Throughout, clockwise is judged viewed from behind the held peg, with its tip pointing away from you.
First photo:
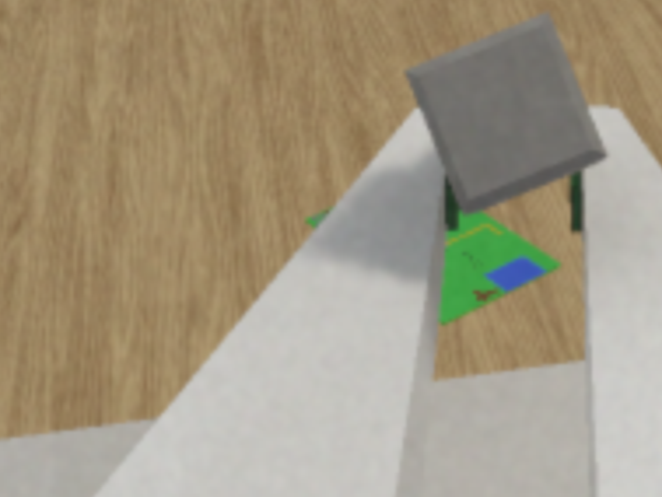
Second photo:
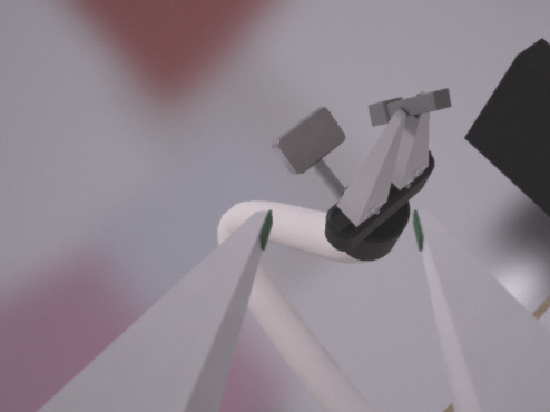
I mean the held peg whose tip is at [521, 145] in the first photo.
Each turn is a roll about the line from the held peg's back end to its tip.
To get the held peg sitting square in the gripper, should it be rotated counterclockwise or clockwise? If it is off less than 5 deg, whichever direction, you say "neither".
clockwise
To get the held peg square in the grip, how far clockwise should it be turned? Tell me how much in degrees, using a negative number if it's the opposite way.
22
